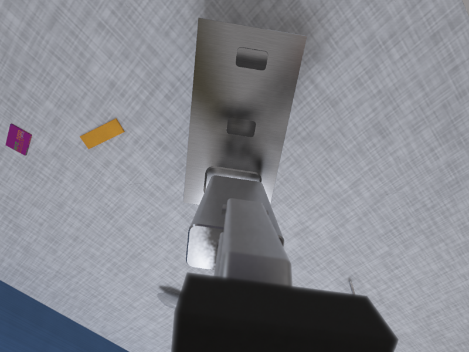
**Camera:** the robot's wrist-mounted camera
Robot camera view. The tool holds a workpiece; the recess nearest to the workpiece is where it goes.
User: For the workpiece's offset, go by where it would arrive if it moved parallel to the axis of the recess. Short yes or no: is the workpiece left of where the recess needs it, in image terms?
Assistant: No
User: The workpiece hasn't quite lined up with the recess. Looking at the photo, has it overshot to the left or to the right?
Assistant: It has overshot to the right.
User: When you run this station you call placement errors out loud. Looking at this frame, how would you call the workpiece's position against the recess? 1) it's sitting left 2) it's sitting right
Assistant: 2
